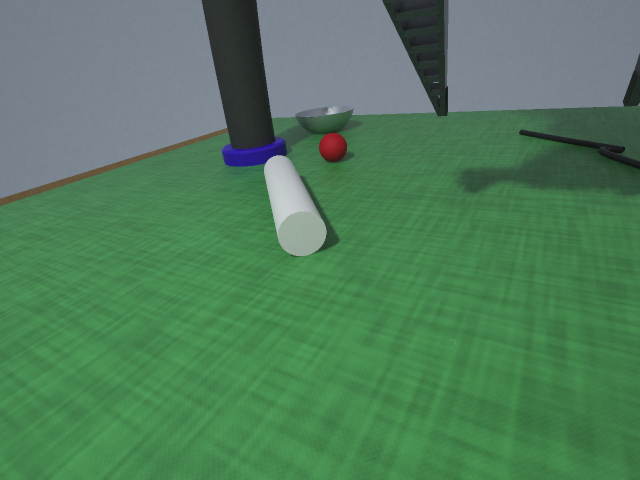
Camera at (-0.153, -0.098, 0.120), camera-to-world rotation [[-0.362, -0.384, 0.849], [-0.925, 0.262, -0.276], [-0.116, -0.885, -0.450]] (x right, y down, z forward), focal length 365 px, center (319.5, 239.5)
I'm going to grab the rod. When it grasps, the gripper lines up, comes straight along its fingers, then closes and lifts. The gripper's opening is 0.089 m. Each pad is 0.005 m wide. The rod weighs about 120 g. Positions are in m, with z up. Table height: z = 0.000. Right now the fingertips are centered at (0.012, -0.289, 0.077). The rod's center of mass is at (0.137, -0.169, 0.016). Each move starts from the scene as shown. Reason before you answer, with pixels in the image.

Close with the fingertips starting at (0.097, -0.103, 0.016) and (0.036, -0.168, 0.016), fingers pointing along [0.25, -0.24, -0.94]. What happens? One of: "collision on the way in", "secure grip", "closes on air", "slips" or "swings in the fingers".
Open fingertips: (216, 231) and (332, 241)
Their height above the table: 0.016 m
Way in: clear.
The fingers overlap it by 0.009 m from their tips.
They meet a corner or a slope.
That's too steep for friction to hold.
Answer: slips

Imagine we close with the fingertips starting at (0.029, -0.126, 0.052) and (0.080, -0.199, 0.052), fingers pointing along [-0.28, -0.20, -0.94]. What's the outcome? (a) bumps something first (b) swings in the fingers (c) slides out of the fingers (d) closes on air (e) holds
Open fingertips: (259, 206) and (343, 160)
Their height above the table: 0.052 m
Way in: clear.
Between the pads: nothing. They close 0.056 m to the side of it.
Answer: d

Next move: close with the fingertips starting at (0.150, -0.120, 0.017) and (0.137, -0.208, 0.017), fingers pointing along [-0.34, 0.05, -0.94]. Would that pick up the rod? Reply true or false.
Open fingertips: (228, 202) and (329, 183)
Their height above the table: 0.017 m
Way in: clear.
The fingers overlap it by 0.017 m from their tips.
Width at the pads: 0.031 m
Once gripped, the pads press on it head-on.
Weight: about 120 g
Center of mass: (288, 195)
The pads can hold that.
Answer: true

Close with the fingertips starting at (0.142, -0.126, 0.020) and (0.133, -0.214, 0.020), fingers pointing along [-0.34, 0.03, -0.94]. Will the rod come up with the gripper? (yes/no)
Open fingertips: (235, 201) and (337, 181)
Their height above the table: 0.020 m
Way in: clear.
The fingers overlap it by 0.014 m from their tips.
Width at the pads: 0.031 m
Once gripped, the pads press on it about 15° from head-on.
Weight: about 120 g
Center of mass: (288, 195)
The pads can hold that.
Answer: yes

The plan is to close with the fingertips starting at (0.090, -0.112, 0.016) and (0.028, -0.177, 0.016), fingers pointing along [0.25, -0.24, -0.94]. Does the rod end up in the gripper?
Open fingertips: (230, 232) and (350, 242)
Their height above the table: 0.016 m
Way in: clear.
The fingers overlap it by 0.010 m from their tips.
They only catch its edge, so the first finger pushes it aside.
Answer: No
